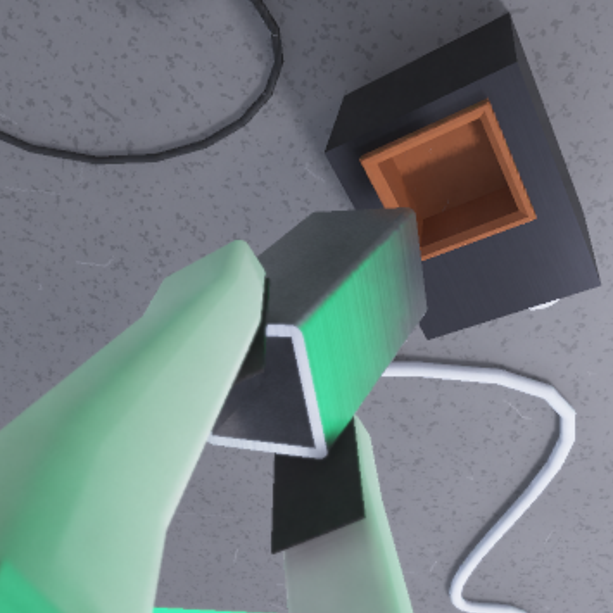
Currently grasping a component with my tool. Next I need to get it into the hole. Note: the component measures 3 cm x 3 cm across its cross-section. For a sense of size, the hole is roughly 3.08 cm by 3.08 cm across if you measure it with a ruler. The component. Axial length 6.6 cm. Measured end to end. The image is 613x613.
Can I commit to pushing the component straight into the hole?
No. Tilt the component's tail end 16 degrees right and 7 degrees away from the camera, pivoting on its tip. Turn it 15 degrees counterclockwise, as seen from its tail end. Shift the component 19.5 mm right and 7.7 mm toward the camera. Then slide it straight in.
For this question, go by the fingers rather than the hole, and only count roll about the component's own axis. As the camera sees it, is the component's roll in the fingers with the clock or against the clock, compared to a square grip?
with the clock
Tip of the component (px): (367, 263)
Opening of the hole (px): (448, 190)
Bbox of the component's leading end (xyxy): [307, 206, 428, 315]
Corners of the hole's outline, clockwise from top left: (376, 166), (480, 120), (519, 213), (420, 251)
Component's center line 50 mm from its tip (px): (283, 353)
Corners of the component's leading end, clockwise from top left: (307, 212), (414, 206), (428, 315), (326, 313)
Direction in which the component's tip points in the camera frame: [0.45, -0.48, 0.75]
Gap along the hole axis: 30.9 mm
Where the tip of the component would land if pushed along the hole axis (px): (378, 208)
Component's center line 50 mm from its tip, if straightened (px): (343, 387)
